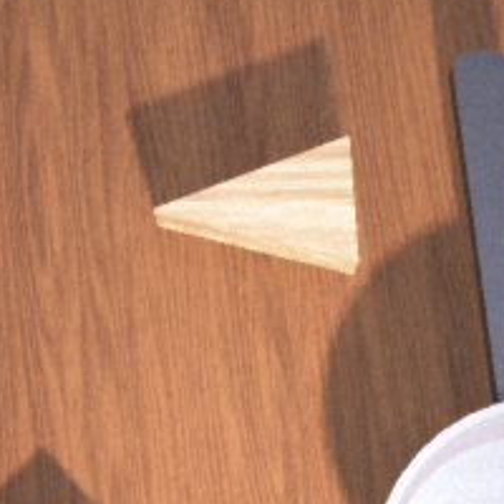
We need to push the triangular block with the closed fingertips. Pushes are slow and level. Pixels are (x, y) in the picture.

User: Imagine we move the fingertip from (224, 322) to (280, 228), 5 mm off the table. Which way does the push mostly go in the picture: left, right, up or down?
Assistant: up

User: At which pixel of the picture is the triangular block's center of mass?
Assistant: (286, 210)

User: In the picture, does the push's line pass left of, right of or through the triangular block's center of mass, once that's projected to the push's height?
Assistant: Through it

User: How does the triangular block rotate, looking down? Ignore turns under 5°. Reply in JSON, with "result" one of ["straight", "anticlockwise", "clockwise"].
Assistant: {"result": "straight"}
